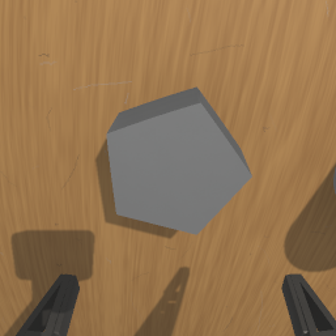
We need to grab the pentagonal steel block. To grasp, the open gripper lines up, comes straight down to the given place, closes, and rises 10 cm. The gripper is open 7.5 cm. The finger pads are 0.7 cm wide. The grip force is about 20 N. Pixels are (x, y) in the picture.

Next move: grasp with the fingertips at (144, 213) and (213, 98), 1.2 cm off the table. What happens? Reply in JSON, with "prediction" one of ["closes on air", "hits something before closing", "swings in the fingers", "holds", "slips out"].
{"prediction": "holds"}
